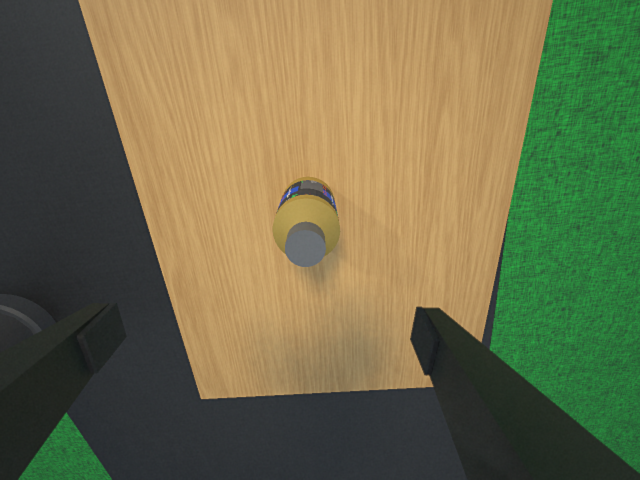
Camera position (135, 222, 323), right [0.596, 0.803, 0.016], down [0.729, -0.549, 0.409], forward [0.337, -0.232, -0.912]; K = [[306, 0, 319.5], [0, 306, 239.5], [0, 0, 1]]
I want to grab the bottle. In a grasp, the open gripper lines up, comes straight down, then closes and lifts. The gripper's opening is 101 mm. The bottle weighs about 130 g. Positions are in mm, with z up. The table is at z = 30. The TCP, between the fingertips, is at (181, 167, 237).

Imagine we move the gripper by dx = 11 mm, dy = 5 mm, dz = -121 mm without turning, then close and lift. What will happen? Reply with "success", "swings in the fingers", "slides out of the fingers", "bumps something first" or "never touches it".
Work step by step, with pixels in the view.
Open fingertips: (236, 216) and (376, 219)
Their height above the table: 86 mm
Way in: clear.
The fingers overlap it by 20 mm from their tips.
They meet a corner or a slope.
That's too steep for friction to hold.
Answer: slides out of the fingers
